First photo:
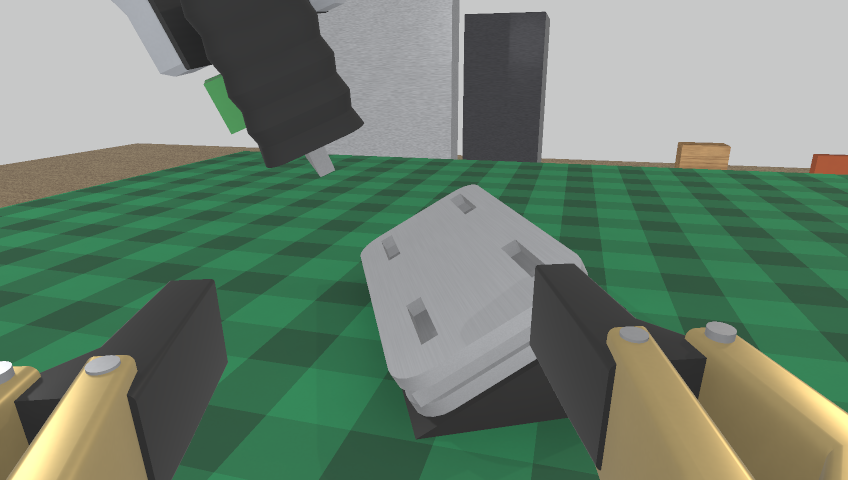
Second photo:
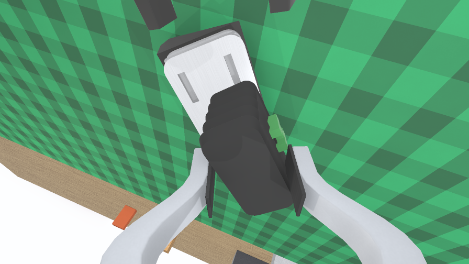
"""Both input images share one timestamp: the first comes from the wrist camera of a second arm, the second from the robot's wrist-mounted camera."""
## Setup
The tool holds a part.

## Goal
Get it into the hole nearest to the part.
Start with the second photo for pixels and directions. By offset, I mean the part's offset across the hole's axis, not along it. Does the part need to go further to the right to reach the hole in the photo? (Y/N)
N
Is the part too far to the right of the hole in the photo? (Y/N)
Y
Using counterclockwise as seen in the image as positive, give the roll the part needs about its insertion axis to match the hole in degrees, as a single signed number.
-7
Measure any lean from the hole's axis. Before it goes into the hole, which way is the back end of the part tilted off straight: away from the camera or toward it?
The back end is tilted 6° toward the camera.
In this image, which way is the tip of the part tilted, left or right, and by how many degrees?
Right, 8 degrees
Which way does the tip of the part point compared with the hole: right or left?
Right
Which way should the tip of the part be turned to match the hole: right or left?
Left
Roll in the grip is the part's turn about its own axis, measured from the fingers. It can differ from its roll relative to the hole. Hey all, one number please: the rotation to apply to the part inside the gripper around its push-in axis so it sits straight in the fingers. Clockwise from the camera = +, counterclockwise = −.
25°
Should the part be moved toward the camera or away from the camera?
toward the camera
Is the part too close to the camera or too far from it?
Too far
